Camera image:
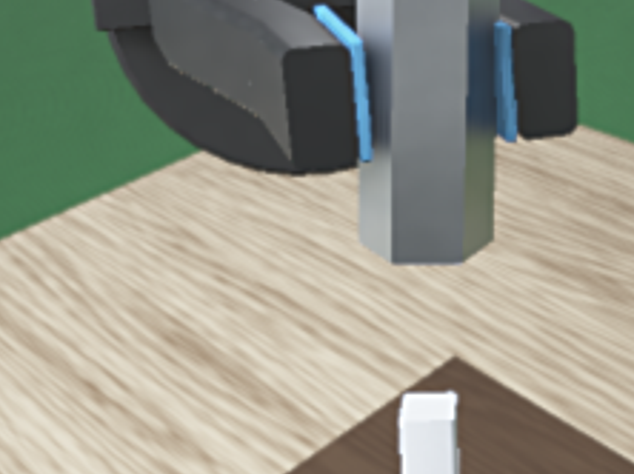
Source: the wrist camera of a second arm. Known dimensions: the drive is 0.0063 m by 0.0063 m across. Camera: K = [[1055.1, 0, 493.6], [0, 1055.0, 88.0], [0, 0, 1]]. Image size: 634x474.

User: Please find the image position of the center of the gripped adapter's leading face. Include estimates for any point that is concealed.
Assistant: (426, 243)
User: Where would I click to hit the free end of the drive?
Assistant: (428, 406)
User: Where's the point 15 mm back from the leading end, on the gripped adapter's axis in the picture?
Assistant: (427, 117)
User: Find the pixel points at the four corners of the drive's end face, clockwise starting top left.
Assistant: (404, 394), (455, 393), (453, 419), (399, 421)
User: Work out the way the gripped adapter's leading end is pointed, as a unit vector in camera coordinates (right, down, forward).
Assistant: [-0.03, 0.98, 0.22]
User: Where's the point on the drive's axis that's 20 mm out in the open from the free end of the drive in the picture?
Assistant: (421, 251)
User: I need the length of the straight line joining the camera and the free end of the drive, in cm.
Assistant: 13.4 cm
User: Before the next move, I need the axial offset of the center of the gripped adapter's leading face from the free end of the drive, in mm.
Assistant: 21.6 mm
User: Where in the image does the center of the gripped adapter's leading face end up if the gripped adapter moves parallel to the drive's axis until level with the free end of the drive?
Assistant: (433, 414)
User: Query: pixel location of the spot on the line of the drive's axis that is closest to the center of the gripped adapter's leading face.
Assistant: (420, 238)
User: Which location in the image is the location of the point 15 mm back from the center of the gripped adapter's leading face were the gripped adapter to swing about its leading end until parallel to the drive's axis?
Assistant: (420, 117)
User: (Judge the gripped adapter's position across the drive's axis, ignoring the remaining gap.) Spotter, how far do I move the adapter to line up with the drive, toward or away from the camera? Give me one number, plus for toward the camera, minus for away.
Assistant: -1.9 mm
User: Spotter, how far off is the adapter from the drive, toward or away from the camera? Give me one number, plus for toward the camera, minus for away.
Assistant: +1.9 mm
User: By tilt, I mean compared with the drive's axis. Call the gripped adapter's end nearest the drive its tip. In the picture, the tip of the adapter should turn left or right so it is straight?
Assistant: right
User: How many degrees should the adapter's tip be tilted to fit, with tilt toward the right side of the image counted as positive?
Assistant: 3°
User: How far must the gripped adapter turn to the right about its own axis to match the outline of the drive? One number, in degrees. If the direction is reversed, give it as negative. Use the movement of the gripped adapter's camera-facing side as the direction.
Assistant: -35
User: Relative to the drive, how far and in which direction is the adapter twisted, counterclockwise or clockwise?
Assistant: It's twisted 35° counterclockwise.
